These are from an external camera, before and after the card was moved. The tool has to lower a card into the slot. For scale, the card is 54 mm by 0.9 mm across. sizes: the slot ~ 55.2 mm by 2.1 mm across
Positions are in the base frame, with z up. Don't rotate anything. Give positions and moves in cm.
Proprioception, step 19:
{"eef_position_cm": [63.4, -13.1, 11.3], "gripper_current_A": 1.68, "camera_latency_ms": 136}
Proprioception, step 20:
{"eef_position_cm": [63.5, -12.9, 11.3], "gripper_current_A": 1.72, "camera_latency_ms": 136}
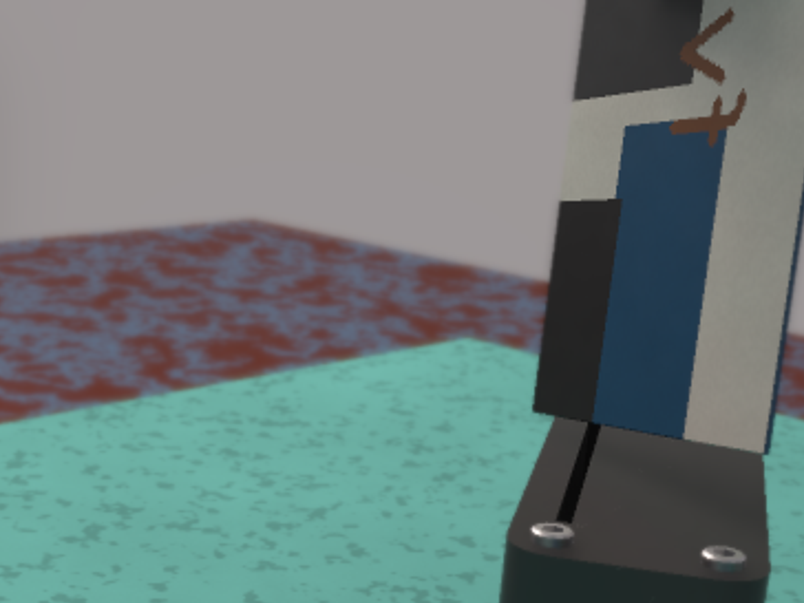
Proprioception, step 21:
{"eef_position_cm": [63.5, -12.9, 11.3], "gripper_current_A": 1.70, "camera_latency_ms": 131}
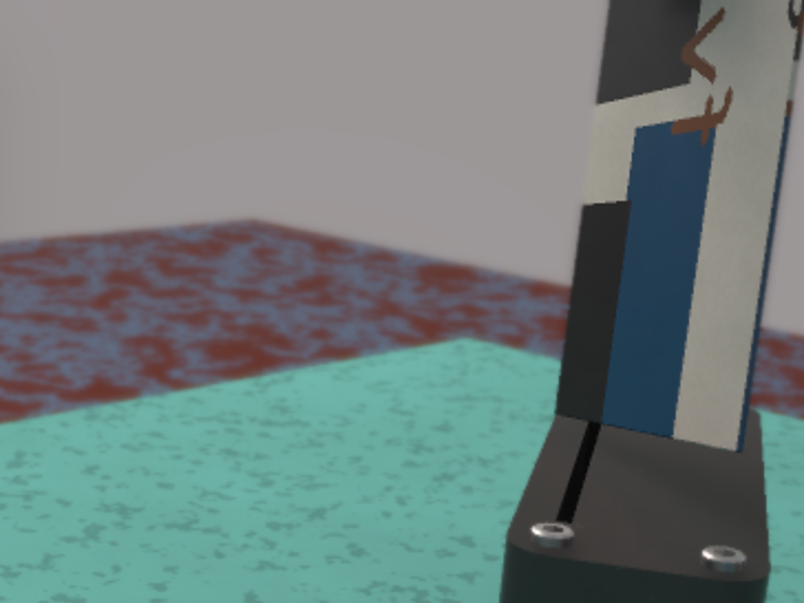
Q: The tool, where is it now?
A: [63.5, -12.9, 11.3]
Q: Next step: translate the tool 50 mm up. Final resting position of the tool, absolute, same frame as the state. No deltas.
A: [63.5, -12.9, 16.3]
